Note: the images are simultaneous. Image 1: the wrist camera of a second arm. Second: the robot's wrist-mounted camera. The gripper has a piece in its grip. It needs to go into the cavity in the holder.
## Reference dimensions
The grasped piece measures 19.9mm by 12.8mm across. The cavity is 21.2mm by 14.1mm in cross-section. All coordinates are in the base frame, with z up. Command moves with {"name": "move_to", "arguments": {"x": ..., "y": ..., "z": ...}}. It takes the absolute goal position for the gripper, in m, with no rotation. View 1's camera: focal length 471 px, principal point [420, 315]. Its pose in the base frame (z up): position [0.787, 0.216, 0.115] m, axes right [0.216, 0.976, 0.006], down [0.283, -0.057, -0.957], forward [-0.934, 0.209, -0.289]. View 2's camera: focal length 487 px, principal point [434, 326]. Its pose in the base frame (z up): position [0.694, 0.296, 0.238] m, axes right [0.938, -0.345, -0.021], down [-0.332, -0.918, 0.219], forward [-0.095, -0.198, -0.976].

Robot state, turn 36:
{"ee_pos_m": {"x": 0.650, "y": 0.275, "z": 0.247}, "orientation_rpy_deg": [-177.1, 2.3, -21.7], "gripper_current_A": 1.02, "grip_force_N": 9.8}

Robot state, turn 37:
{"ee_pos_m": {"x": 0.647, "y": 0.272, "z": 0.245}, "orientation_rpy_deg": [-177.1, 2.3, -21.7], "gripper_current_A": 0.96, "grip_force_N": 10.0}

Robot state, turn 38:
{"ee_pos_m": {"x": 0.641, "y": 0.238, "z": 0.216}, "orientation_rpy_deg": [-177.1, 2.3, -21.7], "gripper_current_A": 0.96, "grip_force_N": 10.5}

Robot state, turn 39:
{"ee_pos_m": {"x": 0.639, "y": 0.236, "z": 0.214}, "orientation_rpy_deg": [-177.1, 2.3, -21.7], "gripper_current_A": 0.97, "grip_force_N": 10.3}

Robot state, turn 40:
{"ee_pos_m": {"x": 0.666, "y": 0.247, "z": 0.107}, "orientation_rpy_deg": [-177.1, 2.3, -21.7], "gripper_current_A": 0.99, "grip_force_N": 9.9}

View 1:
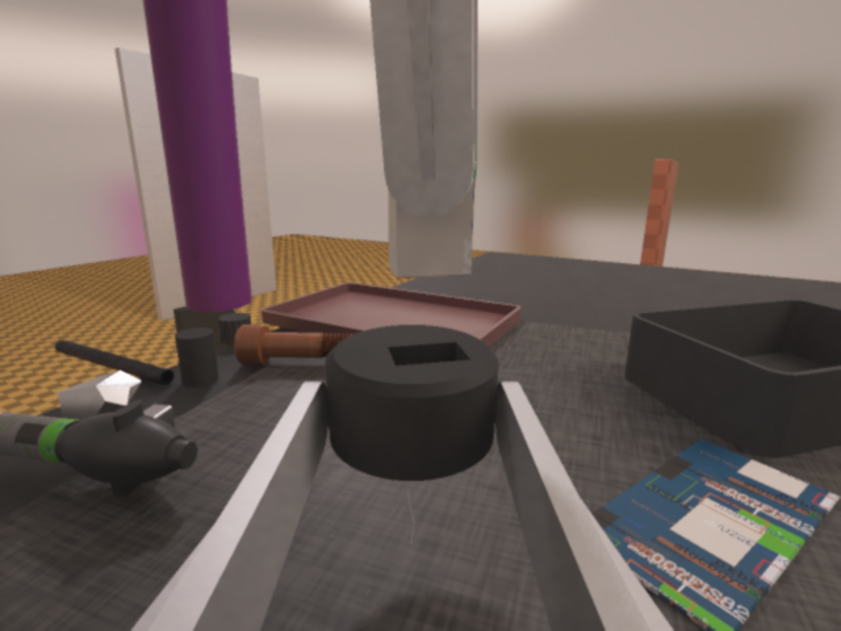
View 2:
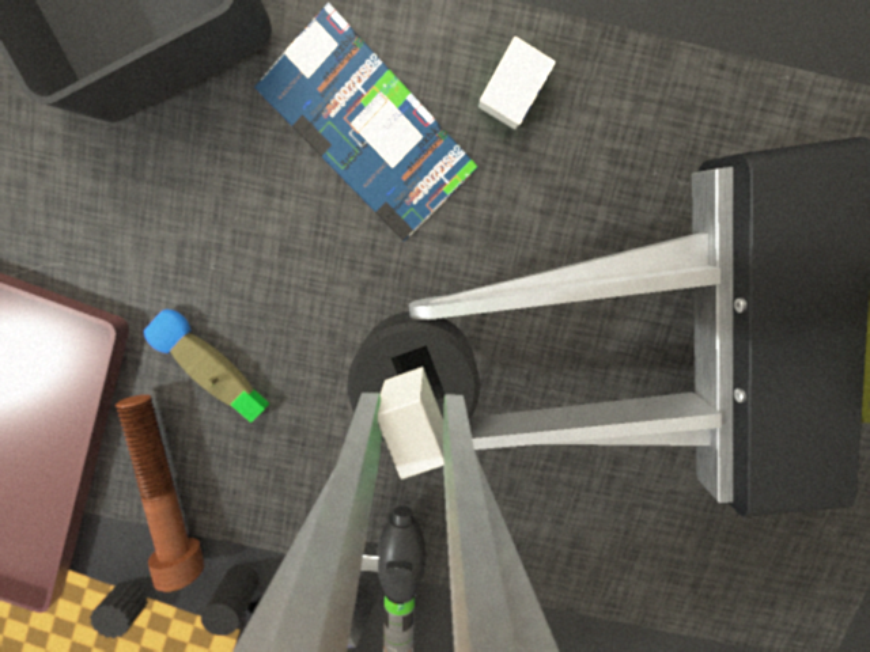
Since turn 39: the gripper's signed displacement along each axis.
{"x": 0.027, "y": 0.011, "z": -0.107}
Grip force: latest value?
9.9 N
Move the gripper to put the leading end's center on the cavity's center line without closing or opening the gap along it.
{"name": "move_to", "arguments": {"x": 0.666, "y": 0.247, "z": 0.107}}
